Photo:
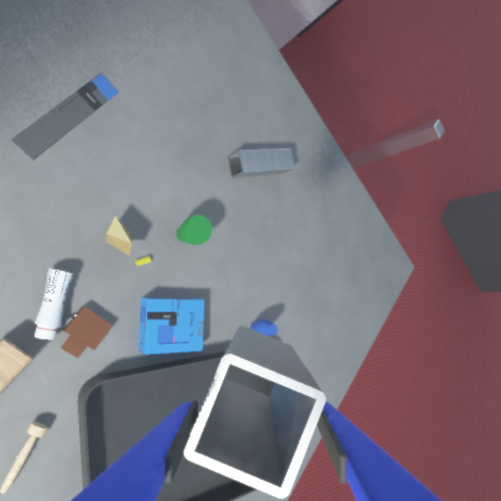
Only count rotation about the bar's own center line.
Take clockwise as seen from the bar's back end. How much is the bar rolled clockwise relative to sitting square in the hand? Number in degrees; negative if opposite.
22.3
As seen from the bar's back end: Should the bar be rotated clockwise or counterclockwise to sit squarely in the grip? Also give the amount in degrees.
Counterclockwise, 22.3°
